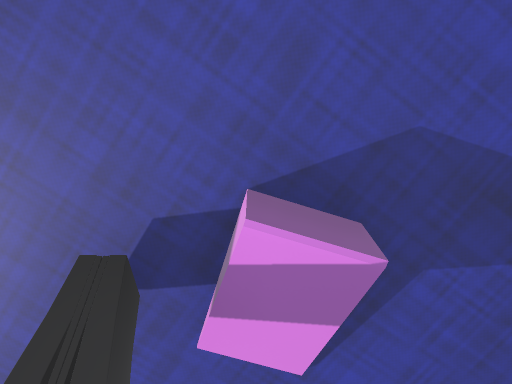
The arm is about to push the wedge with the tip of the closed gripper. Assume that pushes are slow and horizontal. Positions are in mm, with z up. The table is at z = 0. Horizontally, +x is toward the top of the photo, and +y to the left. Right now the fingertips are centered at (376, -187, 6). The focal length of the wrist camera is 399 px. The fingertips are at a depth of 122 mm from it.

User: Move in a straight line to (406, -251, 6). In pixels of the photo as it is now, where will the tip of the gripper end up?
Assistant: (326, 181)

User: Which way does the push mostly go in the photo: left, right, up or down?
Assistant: right

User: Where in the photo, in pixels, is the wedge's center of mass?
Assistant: (285, 279)

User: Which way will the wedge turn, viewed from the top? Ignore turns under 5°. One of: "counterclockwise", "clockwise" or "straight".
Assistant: clockwise

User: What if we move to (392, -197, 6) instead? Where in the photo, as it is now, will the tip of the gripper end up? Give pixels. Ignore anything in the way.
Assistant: (140, 226)

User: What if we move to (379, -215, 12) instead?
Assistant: (200, 275)
